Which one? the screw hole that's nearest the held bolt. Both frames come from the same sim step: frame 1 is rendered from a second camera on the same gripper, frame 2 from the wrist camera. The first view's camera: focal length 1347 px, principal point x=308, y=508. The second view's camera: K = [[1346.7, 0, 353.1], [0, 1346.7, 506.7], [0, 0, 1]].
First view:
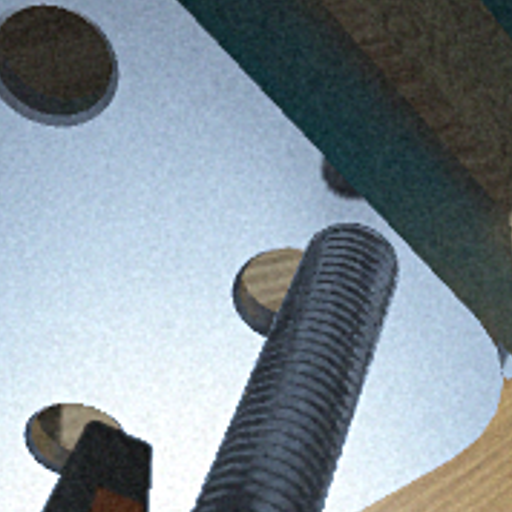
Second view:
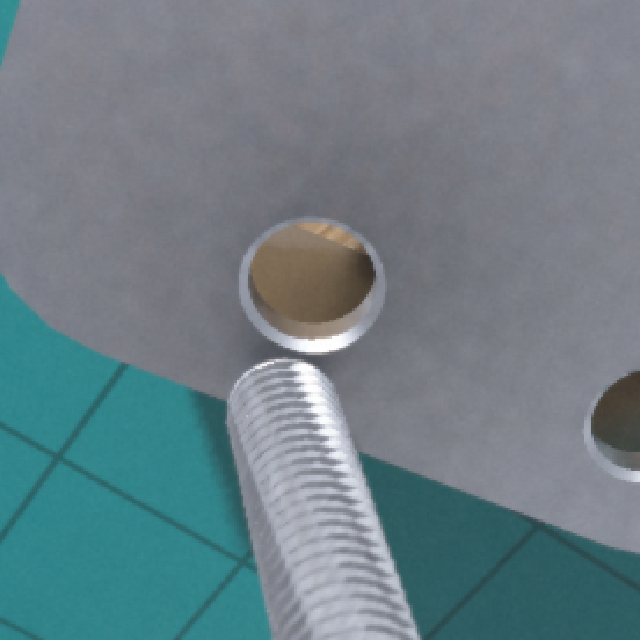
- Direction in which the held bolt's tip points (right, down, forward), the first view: [0.21, -0.63, 0.75]
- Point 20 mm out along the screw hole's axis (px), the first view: x=281, y=397
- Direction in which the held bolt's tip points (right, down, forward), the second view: [-0.18, -0.57, 0.80]
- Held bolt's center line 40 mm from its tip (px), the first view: x=276, y=462
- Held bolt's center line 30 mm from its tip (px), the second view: x=329, y=580
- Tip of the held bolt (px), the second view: x=281, y=405

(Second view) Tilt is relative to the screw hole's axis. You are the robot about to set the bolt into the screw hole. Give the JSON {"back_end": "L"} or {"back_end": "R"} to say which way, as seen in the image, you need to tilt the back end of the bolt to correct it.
{"back_end": "L"}

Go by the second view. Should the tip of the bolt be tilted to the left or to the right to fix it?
The tip should be tilted to the right.
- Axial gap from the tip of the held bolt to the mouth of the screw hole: 5 mm

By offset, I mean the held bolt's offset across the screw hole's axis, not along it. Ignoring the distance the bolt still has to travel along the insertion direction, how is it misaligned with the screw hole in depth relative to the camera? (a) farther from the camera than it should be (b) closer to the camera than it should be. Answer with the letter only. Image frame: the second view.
a
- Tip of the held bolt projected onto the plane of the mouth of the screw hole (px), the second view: x=283, y=382
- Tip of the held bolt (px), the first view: x=352, y=264
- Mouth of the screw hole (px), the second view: x=312, y=286
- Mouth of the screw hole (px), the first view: x=291, y=296
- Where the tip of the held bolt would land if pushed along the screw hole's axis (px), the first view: x=353, y=240

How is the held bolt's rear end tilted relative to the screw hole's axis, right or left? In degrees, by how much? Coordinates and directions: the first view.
Left, 10 deg

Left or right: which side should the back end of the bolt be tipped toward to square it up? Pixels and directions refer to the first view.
Right
